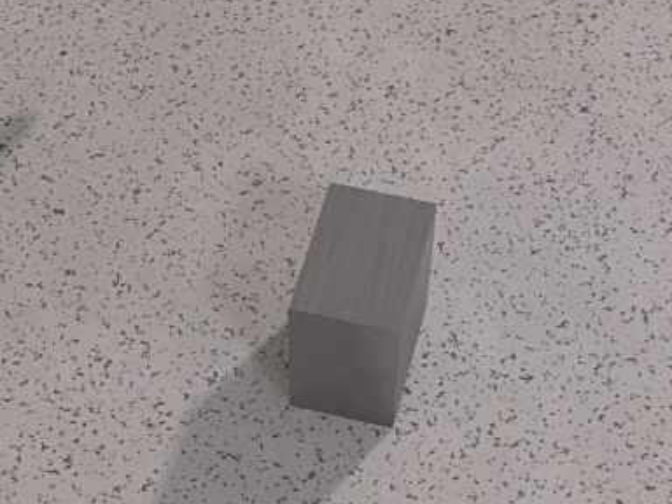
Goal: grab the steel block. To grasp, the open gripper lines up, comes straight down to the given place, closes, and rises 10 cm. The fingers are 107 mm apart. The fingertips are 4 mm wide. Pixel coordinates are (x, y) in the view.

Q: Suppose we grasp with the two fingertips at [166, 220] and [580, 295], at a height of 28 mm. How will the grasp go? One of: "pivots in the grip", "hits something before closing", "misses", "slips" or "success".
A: success
